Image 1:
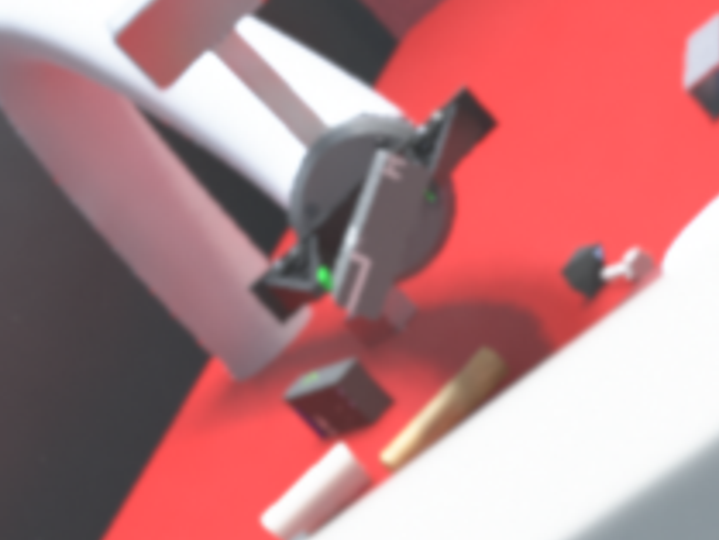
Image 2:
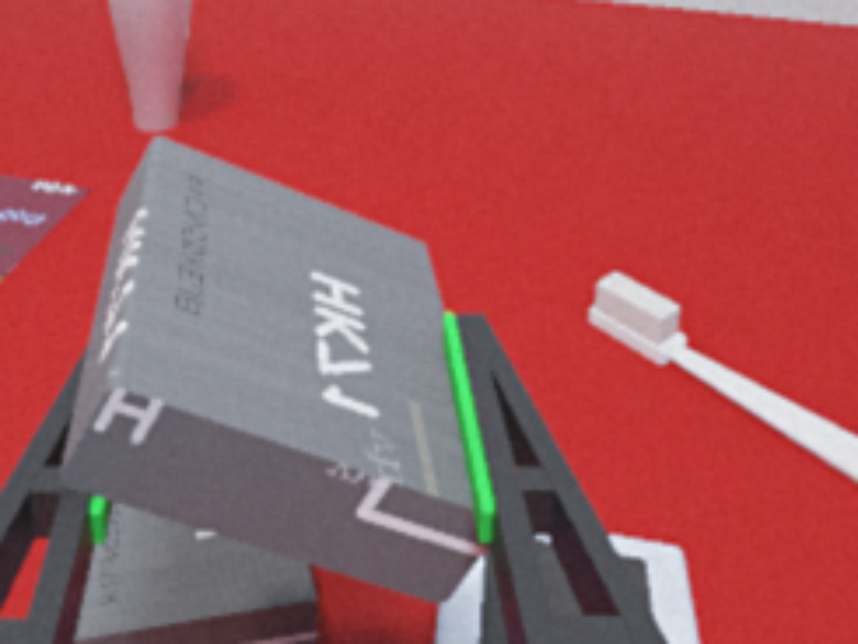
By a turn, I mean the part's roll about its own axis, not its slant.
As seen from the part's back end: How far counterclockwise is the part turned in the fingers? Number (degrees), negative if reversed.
-27

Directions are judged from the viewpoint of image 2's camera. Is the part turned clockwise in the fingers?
Yes

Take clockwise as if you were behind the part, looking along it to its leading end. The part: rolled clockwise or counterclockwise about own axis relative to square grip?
Clockwise
